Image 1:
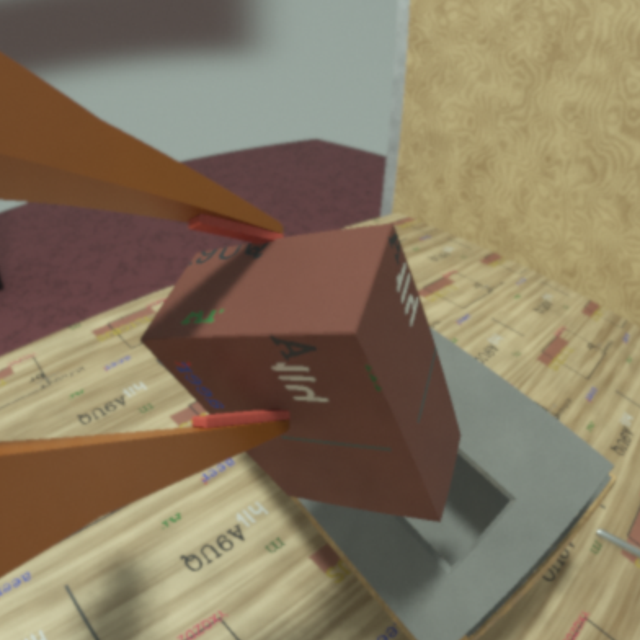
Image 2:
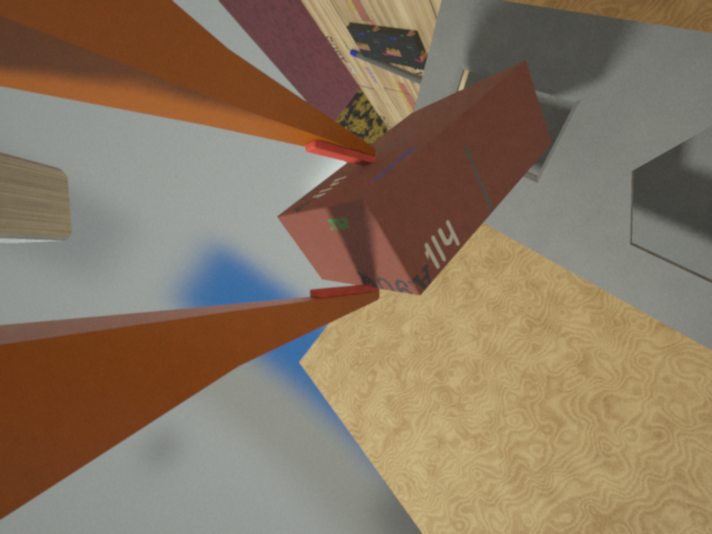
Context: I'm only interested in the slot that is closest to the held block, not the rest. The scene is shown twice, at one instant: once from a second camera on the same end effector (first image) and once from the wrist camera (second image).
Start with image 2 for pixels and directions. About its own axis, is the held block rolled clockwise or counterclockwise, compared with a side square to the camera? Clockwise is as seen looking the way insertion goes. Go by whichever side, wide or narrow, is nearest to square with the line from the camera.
Clockwise
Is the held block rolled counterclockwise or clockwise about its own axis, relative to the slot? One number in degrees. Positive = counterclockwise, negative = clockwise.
35
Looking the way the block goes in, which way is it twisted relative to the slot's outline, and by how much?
Counterclockwise, 35°
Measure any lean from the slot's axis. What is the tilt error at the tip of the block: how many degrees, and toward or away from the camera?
2° toward the camera
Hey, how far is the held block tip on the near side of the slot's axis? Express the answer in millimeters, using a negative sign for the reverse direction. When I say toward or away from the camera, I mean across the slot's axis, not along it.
7.5
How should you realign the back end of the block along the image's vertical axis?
Tilt it up
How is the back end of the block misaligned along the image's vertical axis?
Tilted down
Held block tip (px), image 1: (373,468)
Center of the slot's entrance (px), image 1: (428,485)
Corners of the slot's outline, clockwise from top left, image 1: (406,408), (509,500), (449,567), (356,471)
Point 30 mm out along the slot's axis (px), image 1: (397,477)
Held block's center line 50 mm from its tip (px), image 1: (318,378)
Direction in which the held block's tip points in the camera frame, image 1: [0.46, 0.59, 0.66]
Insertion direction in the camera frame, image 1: [0.64, 0.26, 0.72]
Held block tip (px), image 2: (473,126)
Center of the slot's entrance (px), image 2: (497,121)
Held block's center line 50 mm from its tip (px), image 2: (401,191)
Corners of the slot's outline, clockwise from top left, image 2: (461,69), (573,102), (535,177), (440,136)
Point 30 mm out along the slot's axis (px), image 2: (464,125)
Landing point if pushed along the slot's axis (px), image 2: (512,120)
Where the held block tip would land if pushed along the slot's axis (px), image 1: (412,478)
